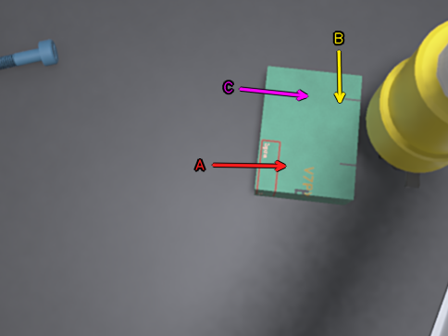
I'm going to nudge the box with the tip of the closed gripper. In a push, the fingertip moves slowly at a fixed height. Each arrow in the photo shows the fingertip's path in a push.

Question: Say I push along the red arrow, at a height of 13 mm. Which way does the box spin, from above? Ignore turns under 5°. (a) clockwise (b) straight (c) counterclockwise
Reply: c

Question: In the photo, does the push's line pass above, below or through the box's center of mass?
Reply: Below it

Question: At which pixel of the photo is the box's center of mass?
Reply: [306, 136]

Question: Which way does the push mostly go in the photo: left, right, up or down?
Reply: right

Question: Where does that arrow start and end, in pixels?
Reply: From [213, 164] to [284, 166]
